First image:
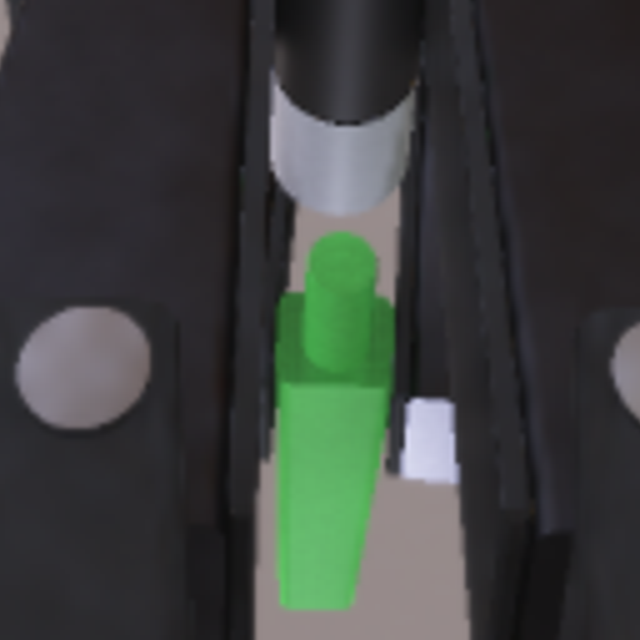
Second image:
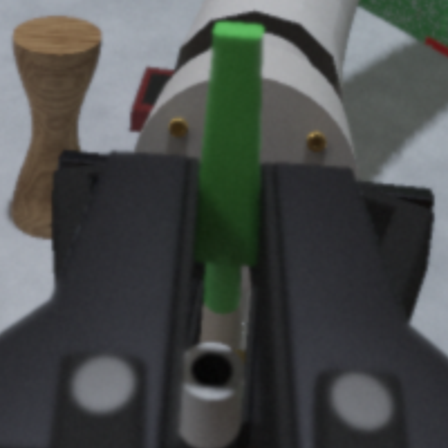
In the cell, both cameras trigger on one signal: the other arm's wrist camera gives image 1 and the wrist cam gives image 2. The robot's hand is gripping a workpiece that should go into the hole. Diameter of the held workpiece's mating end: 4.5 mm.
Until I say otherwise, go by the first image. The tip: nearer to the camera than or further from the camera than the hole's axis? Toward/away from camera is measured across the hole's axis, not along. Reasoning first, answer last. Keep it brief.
Tip at (342, 262), hole at (339, 149)
Gap along the axis ≈ 9.4 mm
Pushed straight in, it lands at (349, 174)
Its miss has a component of 24.5 px nearer to the camera
Scale that way ≈ 15.58 px/mm
Offset = 24.5 / 15.58 = 1.6 mm
Answer: nearer
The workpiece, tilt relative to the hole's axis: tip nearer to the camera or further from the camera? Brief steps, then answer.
Tip at (342, 262)
30 mm back along its center line: (319, 533)
If it were straight, that would be at (324, 491)
The difference has a component of 43.4 px nearer to the camera
At about 15.42 px/mm, that's 43.4 / 15.42 = 2.8 mm
Its rear end leans asin(2.8 / 30) = 5° that way, so its tip points further from the camera
Answer: further
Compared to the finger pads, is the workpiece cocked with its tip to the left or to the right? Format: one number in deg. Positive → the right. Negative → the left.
1
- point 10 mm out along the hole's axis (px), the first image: (332, 242)
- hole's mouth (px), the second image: (211, 369)
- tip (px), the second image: (221, 302)
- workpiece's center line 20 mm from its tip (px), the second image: (231, 156)
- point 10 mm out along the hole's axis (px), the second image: (216, 307)
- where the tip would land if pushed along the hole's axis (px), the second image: (217, 359)
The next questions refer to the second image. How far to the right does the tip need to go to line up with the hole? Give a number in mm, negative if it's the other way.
-0.7
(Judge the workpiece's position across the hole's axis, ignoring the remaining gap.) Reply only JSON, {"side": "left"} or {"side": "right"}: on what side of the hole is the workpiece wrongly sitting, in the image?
{"side": "right"}
